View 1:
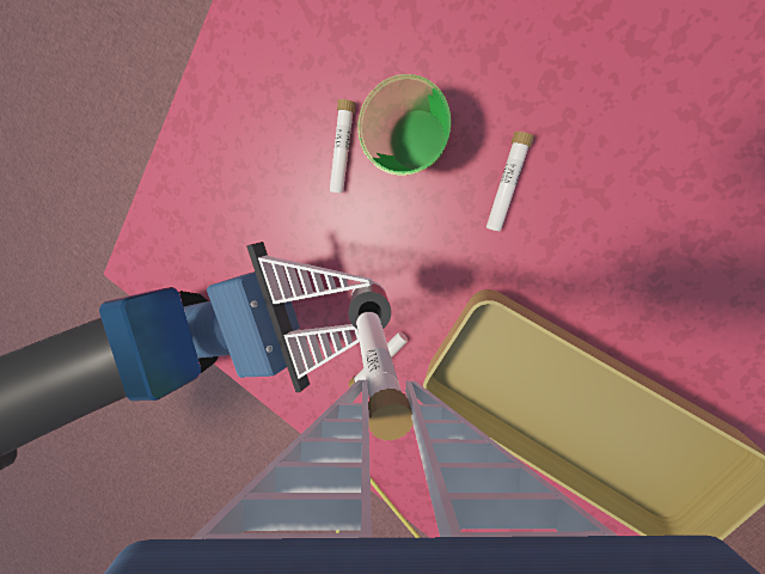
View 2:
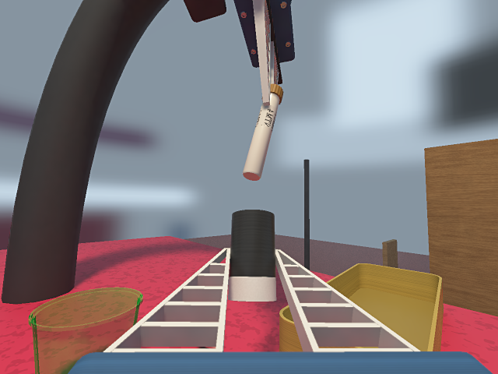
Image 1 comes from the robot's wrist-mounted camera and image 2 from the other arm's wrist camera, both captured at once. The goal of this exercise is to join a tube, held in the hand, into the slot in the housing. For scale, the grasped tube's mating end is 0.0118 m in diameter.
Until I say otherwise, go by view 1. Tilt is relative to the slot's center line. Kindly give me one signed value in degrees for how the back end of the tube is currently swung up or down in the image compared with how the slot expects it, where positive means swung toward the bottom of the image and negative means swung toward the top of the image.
+12°
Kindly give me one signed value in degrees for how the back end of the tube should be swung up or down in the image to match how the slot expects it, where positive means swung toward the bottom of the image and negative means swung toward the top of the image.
-12°
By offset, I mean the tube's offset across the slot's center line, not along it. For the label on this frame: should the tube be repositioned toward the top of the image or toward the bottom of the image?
Bottom
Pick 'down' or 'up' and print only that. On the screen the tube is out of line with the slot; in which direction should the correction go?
down
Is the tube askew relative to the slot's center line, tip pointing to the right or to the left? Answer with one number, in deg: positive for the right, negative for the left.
-5
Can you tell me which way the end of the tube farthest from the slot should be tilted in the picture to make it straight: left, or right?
Left
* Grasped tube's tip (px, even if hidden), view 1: [368, 321]
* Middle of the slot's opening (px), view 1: [370, 312]
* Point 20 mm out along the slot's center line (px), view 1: [370, 321]
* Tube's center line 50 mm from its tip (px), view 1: [381, 379]
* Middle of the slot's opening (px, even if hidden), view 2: [253, 215]
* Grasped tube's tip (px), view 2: [251, 176]
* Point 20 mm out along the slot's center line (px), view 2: [253, 183]
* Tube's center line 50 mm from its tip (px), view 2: [267, 115]
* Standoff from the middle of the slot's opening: 24.3 mm
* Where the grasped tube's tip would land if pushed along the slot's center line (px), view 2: [250, 215]
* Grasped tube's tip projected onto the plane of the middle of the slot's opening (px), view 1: [367, 310]
